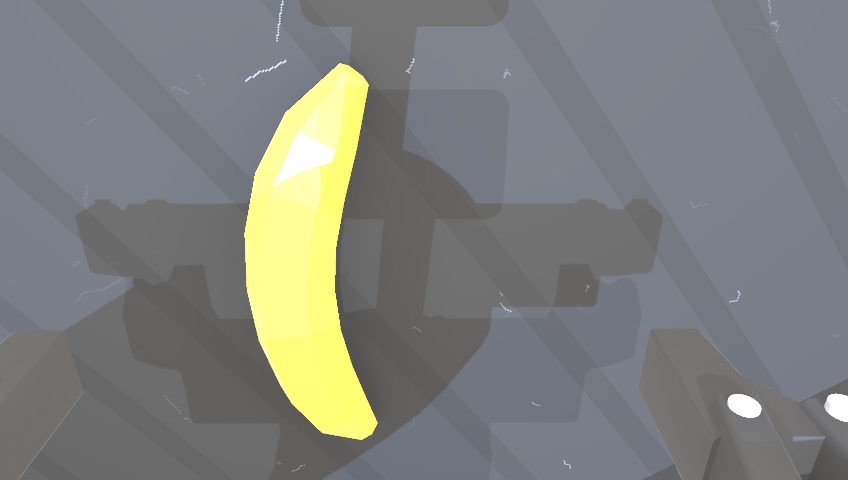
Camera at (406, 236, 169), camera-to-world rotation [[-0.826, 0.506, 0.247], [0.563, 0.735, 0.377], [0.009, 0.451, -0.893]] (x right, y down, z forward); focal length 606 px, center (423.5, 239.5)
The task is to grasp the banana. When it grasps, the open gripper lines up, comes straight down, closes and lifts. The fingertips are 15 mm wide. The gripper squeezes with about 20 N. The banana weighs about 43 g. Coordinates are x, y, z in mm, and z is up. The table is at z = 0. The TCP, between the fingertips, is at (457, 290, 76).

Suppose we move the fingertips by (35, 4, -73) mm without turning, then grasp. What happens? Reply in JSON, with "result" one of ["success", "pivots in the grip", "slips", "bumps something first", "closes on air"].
{"result": "success"}

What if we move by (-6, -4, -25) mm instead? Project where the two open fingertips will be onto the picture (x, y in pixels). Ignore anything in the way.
(137, 265) and (624, 265)

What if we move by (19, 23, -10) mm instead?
(117, 439) and (593, 437)
